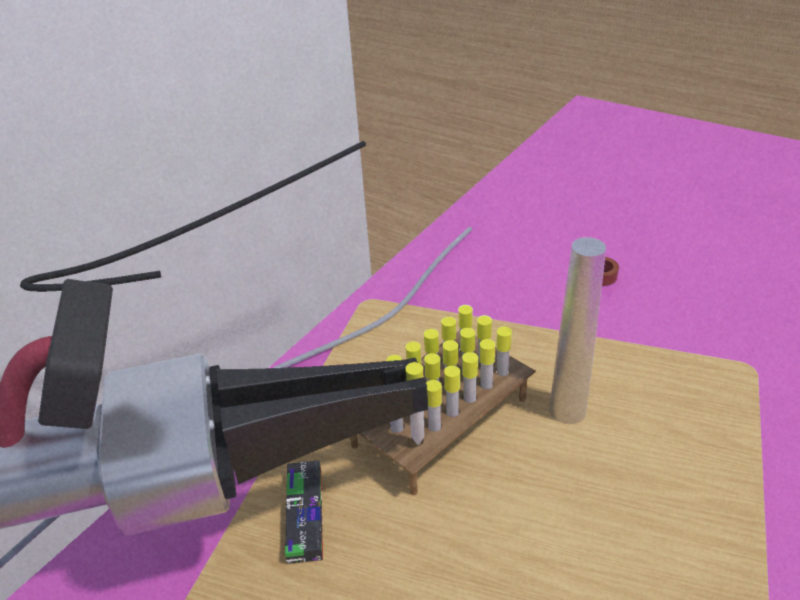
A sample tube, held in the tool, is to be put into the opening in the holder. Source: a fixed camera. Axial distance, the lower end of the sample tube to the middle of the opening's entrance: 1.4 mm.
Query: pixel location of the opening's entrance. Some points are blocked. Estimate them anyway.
[415, 440]
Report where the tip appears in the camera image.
[418, 443]
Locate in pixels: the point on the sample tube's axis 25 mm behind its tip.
[416, 415]
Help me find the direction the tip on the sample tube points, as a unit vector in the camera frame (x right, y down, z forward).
[0.05, 0.78, 0.62]
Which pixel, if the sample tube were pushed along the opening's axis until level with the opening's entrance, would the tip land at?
[418, 444]
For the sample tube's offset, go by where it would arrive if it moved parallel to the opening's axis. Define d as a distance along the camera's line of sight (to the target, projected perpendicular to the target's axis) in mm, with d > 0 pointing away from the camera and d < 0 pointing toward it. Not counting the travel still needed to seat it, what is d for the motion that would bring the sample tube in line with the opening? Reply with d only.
4
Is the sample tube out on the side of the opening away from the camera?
No
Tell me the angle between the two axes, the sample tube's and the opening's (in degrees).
0.0
